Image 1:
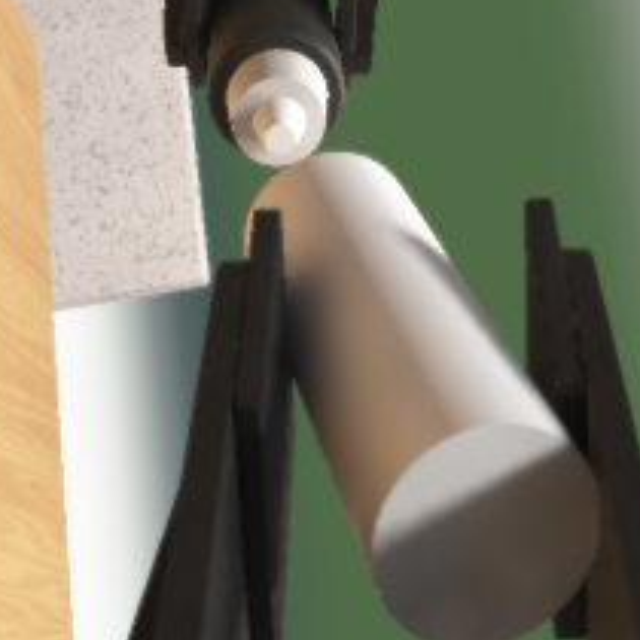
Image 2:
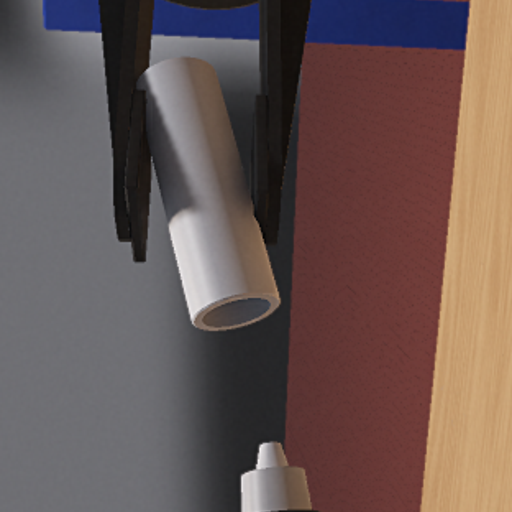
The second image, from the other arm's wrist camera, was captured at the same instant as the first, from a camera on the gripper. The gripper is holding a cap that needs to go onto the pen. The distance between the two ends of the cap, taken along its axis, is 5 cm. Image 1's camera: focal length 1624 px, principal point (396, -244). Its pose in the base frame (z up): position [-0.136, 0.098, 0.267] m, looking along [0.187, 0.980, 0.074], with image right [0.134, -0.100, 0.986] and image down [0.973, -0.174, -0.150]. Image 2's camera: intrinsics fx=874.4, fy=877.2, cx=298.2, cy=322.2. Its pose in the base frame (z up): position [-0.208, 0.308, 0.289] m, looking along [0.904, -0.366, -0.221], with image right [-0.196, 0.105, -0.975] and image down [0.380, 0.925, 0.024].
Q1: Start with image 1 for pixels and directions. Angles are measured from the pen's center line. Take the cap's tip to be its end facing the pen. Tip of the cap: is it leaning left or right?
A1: Left.

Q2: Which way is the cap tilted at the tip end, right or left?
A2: Left

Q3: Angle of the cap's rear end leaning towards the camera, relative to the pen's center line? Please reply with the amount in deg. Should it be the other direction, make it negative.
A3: 1

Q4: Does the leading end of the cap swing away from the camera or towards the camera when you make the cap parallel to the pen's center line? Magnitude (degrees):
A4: 1 degree towards

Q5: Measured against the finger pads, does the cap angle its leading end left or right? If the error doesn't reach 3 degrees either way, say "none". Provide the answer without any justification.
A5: Left

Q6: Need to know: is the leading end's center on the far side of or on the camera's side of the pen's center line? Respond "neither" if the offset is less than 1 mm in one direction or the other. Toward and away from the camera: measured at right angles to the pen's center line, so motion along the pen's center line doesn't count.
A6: neither

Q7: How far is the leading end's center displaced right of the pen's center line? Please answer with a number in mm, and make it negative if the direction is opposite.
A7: 4

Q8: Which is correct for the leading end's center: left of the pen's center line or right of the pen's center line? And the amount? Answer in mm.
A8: 4 mm right
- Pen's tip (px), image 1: (280, 139)
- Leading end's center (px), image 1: (327, 231)
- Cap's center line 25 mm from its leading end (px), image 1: (393, 355)
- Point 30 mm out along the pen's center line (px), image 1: (290, 267)
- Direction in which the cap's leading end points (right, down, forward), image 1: [-0.26, -0.13, 0.96]
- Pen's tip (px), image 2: (270, 444)
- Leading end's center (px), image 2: (236, 313)
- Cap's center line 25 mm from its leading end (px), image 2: (205, 194)
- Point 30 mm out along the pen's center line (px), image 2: (255, 287)
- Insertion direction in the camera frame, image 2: [0.11, 0.92, -0.37]
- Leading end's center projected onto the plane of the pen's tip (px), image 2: (248, 445)
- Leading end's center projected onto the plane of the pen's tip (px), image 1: (314, 130)

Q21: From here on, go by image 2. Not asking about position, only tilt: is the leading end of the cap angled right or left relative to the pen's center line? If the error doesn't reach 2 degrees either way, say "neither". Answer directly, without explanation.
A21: Right

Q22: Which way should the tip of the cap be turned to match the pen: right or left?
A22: Left

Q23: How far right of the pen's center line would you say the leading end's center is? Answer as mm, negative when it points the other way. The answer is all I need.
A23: -4
